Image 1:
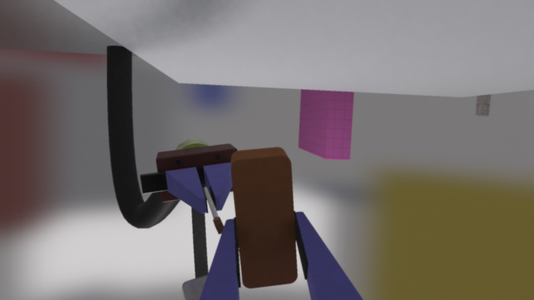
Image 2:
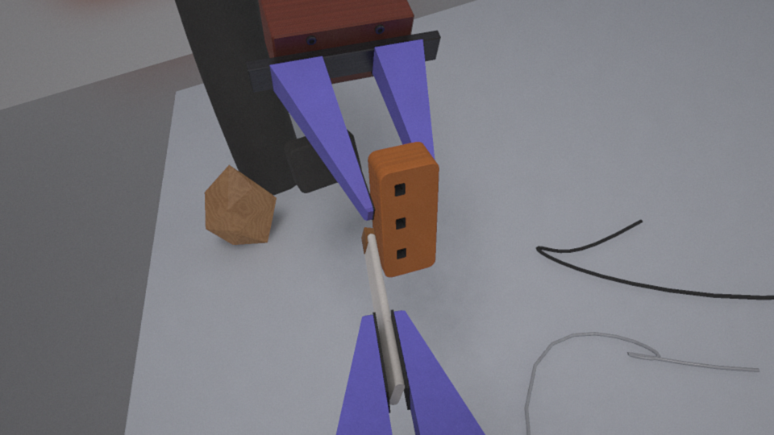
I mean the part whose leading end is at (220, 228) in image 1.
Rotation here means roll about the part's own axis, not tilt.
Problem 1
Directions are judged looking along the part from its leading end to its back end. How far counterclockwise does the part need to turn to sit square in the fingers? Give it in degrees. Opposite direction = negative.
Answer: -17
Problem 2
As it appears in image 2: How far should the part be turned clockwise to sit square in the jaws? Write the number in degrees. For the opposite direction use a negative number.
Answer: -17
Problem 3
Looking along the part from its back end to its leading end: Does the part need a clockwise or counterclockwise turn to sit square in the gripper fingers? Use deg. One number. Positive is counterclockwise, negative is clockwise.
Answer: 17
